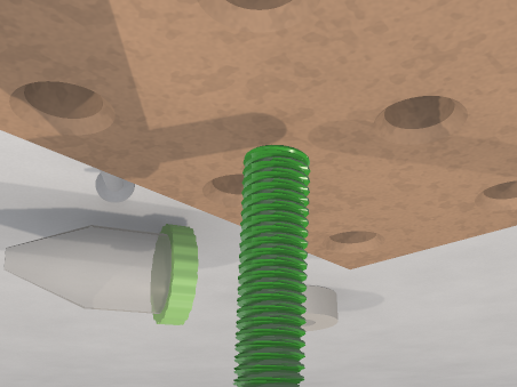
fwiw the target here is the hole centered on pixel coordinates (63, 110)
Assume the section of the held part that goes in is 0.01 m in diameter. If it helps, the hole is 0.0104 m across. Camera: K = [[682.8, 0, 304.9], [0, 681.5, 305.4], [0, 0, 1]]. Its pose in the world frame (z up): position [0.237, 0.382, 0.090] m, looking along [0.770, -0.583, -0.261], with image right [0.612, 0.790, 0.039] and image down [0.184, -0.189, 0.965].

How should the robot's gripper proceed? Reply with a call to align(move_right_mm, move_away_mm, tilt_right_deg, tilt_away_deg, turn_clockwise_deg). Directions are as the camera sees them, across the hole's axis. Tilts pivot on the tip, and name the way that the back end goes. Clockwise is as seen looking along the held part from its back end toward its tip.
align(-30.0, -0.8, 3, -3, 0)
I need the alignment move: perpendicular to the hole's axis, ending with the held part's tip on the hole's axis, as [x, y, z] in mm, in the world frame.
[-23.0, -19.2, 0.0]
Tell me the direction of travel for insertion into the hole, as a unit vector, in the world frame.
[0.00, 0.00, -1.00]
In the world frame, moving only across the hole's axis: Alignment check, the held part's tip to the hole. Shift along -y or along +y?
-y
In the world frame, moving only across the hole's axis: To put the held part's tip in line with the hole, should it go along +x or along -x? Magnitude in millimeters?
23.0 mm -x
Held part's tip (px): [277, 158]
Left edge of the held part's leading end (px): [244, 155]
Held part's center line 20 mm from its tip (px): [272, 290]
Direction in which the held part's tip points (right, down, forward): [0.02, -0.97, 0.23]
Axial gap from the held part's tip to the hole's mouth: 5.2 mm
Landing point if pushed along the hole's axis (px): [276, 126]
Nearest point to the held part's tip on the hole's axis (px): [61, 144]
